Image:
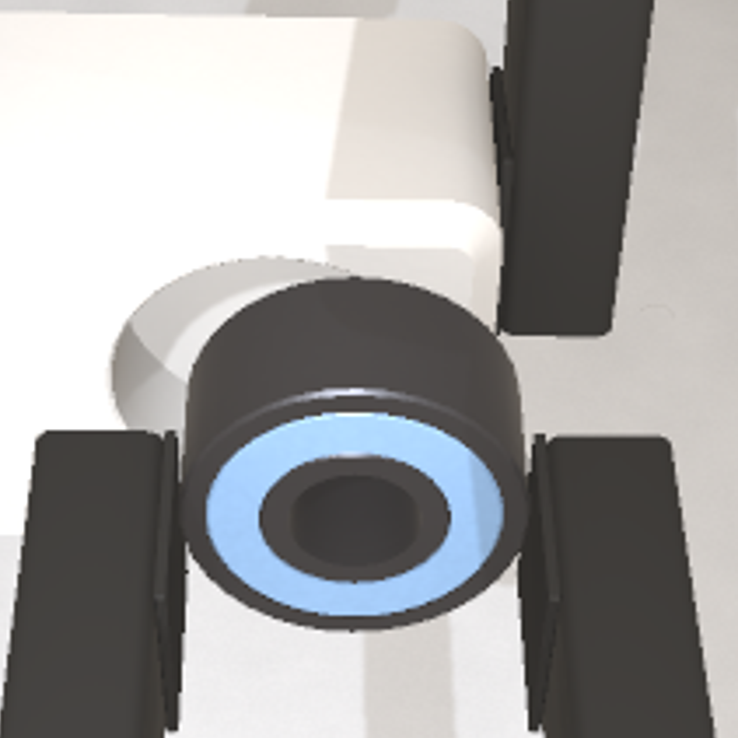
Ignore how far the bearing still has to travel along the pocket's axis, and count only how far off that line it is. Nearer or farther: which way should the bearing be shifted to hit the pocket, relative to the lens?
Farther
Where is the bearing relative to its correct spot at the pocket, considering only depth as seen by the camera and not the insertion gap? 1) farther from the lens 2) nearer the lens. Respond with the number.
2
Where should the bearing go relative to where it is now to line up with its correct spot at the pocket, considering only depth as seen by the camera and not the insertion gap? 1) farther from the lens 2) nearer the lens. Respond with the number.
1
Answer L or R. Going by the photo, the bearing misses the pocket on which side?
R
